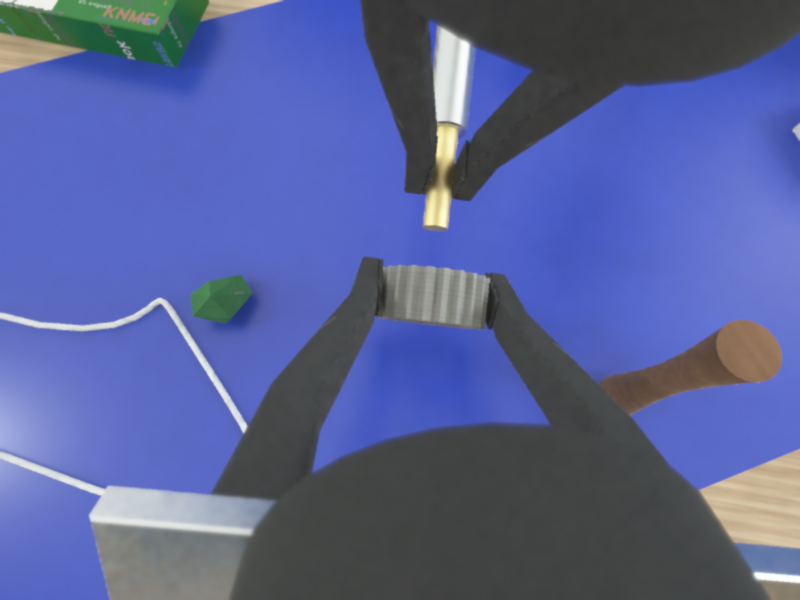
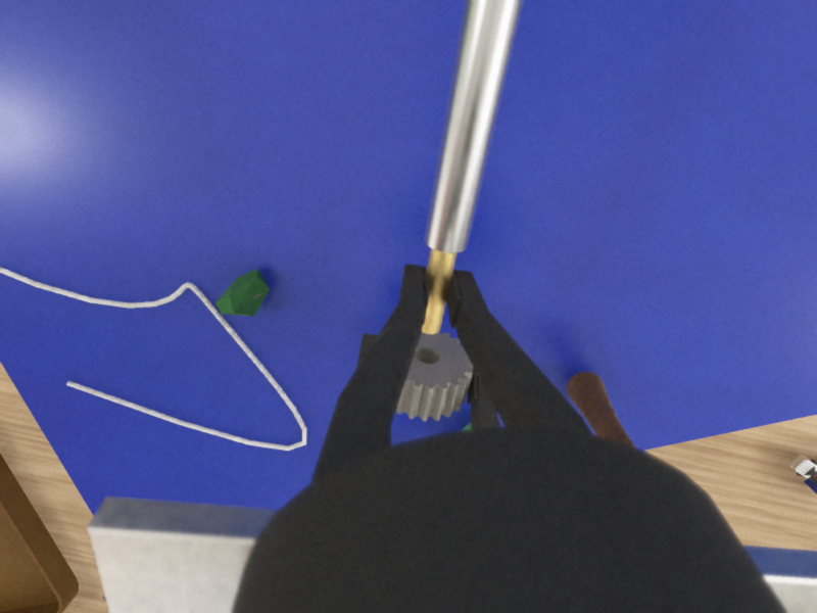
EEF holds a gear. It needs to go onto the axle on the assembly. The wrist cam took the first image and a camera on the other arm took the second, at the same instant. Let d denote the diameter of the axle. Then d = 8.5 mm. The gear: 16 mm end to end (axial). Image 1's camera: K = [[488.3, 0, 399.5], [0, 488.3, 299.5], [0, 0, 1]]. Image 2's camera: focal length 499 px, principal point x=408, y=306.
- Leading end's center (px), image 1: x=435, y=274
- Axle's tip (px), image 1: x=435, y=228
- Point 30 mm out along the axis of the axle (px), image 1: x=425, y=317
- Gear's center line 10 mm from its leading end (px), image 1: x=432, y=304
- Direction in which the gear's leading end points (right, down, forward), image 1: [0.11, -0.99, 0.08]
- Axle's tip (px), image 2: x=428, y=326
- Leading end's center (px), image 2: x=427, y=355
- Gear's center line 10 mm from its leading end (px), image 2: x=423, y=374
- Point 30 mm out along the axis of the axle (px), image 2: x=416, y=388
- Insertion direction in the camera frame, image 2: [0.14, -0.82, -0.56]
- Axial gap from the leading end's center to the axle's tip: 15.1 mm
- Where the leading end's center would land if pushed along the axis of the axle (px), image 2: x=434, y=323
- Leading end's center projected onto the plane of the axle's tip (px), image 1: x=440, y=230
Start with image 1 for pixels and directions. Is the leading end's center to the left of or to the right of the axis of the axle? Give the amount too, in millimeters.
Right, 1.9 mm
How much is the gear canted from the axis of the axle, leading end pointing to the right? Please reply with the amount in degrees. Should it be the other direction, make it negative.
-0.2
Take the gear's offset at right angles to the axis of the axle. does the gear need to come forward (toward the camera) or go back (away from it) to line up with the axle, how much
forward, 2.8 mm
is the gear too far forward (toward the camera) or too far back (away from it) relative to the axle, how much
too far back, 2.8 mm
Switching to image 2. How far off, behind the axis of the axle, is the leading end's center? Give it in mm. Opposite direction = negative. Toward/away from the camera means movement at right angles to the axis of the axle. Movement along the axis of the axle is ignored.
2.9
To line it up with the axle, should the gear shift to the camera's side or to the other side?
the camera's side
